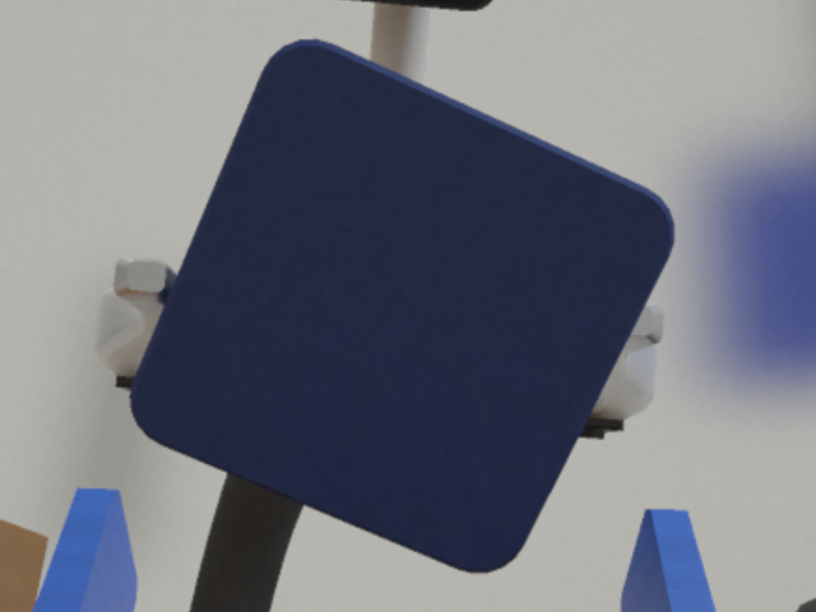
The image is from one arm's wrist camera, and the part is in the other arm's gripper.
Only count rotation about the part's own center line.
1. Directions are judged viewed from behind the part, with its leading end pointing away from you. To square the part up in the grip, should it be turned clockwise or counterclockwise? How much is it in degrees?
Clockwise, 19 deg
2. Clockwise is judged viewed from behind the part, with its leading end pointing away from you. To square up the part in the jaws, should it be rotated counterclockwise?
No
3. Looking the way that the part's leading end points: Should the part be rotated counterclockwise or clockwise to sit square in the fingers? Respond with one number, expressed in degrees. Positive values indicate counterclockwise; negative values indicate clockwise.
-19
